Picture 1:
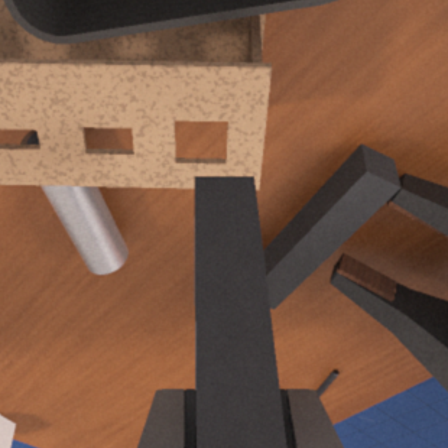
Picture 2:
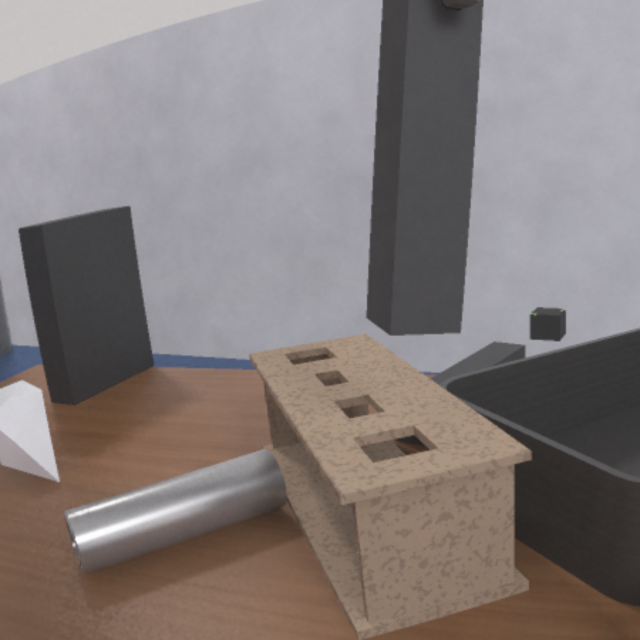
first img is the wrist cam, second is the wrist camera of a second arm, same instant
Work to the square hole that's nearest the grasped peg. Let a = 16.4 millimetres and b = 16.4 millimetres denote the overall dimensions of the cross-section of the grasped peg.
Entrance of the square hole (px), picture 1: [200, 143]
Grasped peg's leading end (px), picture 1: [223, 200]
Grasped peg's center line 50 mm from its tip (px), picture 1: [231, 330]
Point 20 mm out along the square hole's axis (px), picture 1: [199, 185]
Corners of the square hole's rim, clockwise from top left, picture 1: [174, 120], [228, 121], [226, 164], [175, 163]
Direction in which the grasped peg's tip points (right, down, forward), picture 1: [0.00, -0.69, 0.72]
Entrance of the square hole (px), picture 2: [394, 443]
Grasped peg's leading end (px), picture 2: [412, 325]
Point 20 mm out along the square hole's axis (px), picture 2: [388, 365]
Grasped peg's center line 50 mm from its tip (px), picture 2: [425, 100]
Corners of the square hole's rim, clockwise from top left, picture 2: [352, 438], [413, 425], [438, 448], [373, 462]
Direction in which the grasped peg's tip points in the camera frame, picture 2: [-0.05, 0.94, 0.33]
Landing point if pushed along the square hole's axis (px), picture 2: [420, 449]
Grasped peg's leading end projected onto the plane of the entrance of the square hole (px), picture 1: [223, 132]
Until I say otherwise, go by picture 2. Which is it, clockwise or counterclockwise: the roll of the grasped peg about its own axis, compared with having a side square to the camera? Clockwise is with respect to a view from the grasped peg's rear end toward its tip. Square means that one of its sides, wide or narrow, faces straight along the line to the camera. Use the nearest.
Counterclockwise
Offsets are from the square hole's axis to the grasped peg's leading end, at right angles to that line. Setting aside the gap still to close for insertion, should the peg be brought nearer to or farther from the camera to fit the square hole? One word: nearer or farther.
farther
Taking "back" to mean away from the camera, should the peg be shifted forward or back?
back
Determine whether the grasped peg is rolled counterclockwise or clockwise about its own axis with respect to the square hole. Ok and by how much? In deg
0.0°
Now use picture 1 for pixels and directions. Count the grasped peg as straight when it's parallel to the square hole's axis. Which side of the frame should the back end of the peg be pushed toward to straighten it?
Left
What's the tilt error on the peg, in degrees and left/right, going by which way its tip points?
1.9° left
